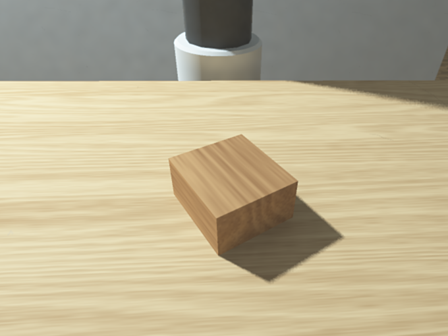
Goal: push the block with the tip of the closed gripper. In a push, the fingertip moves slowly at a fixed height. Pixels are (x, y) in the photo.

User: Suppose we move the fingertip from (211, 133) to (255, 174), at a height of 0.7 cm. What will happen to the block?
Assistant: It slides, and turns clockwise by about 30° (seen from above).
